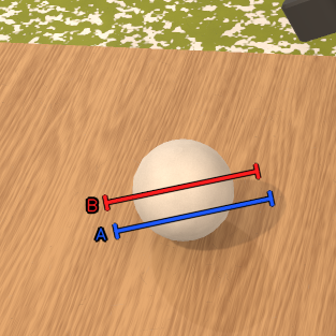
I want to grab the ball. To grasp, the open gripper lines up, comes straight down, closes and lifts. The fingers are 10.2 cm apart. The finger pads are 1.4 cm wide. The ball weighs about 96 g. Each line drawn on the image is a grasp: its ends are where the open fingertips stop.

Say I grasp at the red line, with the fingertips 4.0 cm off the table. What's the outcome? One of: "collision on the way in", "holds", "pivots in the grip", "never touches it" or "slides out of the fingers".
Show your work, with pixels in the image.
Open fingertips: [106, 202] and [257, 171]
Way in: clear.
The fingers overlap it by 2.8 cm from their tips.
Width at the pads: 6.5 cm
Once gripped, the pads press on it about 10° from head-on.
Weight: about 96 g
Center of mass: [183, 190], 0.4 cm horizontally from the middle of where it's gripped
The pads can hold that.
Answer: holds
